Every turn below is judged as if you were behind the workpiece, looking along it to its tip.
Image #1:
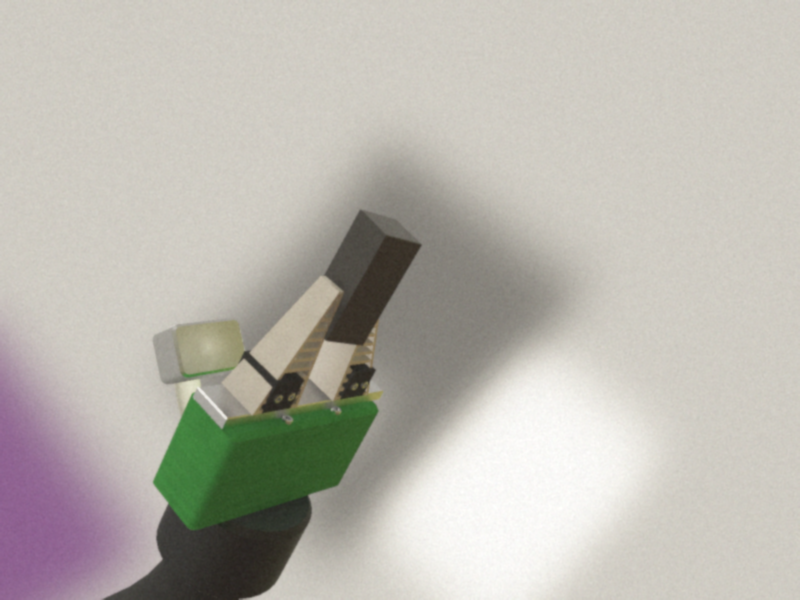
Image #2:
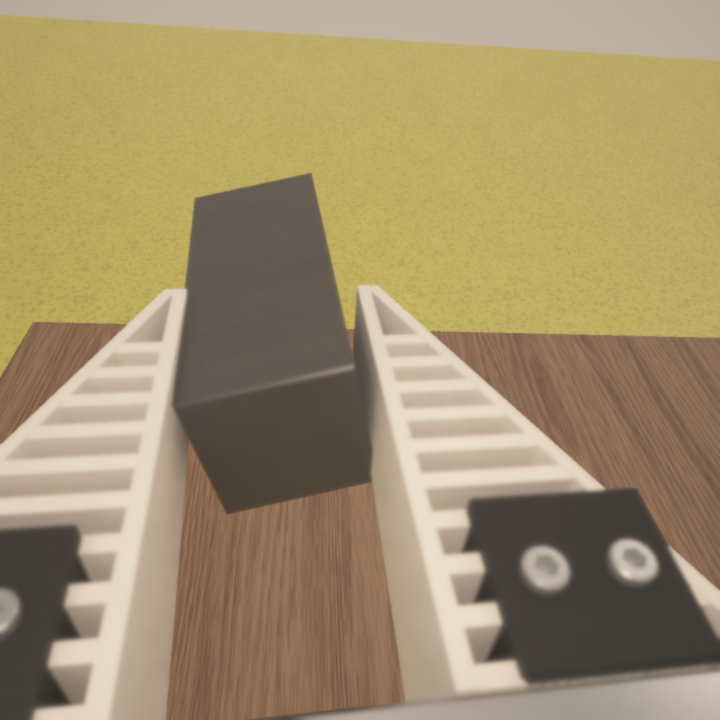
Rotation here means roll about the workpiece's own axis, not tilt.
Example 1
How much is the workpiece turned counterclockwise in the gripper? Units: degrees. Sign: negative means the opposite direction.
12.4
